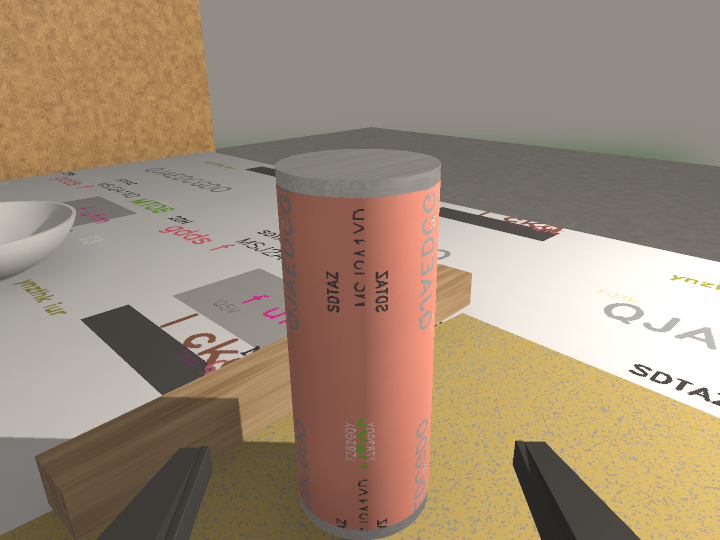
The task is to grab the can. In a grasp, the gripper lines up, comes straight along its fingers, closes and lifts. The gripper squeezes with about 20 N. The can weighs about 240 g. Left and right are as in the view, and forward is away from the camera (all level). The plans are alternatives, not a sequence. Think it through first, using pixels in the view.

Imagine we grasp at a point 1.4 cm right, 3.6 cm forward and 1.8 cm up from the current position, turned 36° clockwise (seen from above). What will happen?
Open fingertips: [308, 299] and [531, 368]
Their height above the table: 8.5 cm
Way in: a finger hits the can at [287, 319].
Answer: A finger hits the can on the way in.

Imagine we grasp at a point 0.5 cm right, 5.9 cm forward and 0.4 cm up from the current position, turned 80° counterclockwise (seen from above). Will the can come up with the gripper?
Open fingertips: [356, 400] and [389, 291]
Their height above the table: 7.0 cm
Way in: clear.
The fingers overlap it by 2.1 cm from their tips.
Width at the pads: 5.1 cm
Once gripped, the pads press on it about 10° from head-on.
Weight: about 240 g
Center of mass: [360, 344]
The pads can hold that.
Answer: Yes.

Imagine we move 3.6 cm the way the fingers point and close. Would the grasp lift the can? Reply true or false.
Open fingertips: [238, 381] and [483, 377]
Their height above the table: 6.7 cm
Way in: clear.
The fingers overlap it by 0.4 cm from their tips.
They meet a corner or a slope.
That's too steep for friction to hold.
Answer: false
